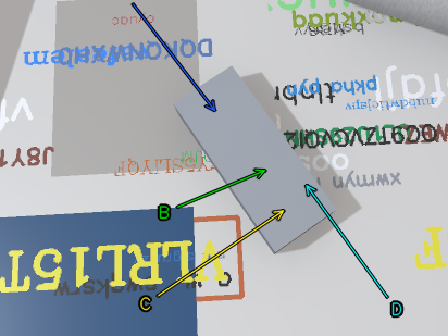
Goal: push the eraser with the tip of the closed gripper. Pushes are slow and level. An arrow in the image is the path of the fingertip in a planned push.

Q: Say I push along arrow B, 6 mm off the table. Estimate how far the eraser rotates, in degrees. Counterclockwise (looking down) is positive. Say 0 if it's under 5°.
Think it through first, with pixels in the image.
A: The push goes from (177, 207) to (264, 170).
In the image, it goes mostly right.
The center of mass is at (252, 159).
The push's line passes below the center of mass.
Pushing right, below the center of mass, turns it counterclockwise.
Answer: 45
